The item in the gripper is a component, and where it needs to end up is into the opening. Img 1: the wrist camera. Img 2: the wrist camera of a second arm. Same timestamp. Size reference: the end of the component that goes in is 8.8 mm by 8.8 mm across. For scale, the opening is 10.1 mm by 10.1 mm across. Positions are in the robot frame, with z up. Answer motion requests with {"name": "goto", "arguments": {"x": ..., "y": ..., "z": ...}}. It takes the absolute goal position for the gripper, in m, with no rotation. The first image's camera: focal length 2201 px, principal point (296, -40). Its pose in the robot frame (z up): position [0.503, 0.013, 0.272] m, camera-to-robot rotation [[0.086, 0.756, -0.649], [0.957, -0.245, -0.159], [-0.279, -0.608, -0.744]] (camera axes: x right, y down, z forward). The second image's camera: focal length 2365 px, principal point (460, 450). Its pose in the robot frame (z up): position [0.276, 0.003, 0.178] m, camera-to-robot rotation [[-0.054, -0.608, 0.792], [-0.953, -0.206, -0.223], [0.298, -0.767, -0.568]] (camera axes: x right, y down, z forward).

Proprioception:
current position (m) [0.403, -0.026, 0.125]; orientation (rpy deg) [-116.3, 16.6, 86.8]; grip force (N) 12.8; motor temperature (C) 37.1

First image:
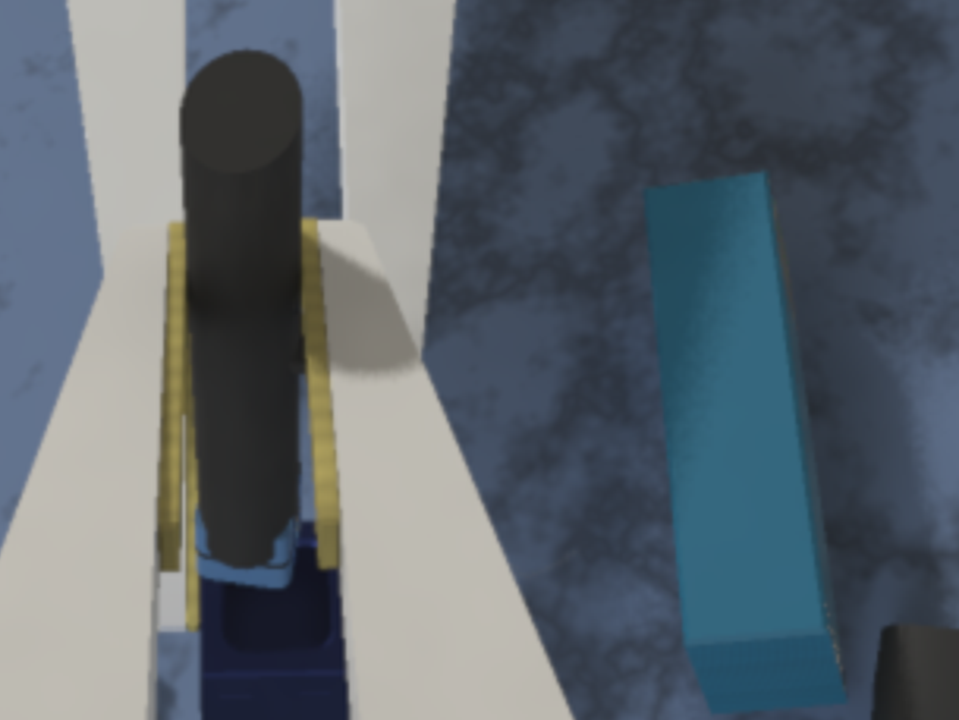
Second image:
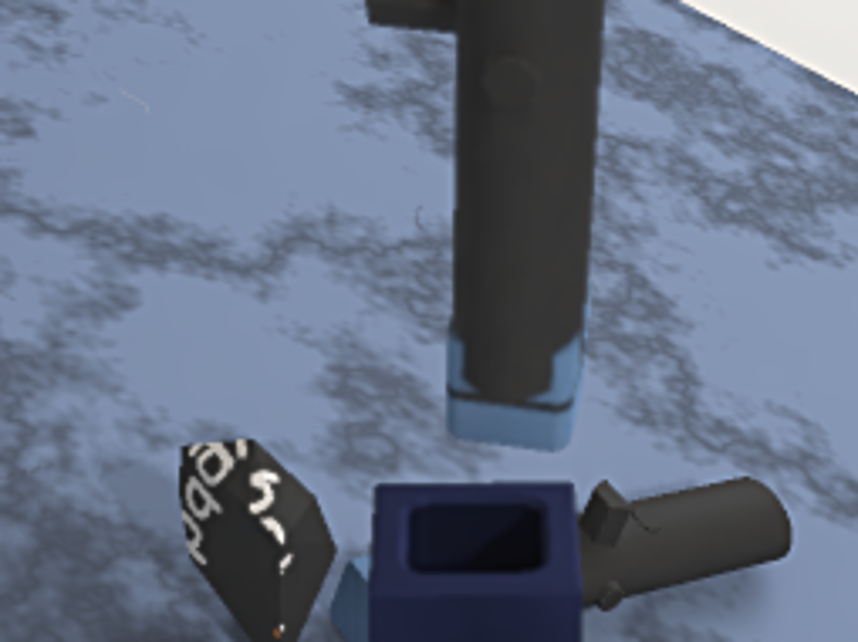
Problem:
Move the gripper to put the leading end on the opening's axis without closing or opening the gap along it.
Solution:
{"name": "goto", "arguments": {"x": 0.405, "y": -0.023, "z": 0.124}}
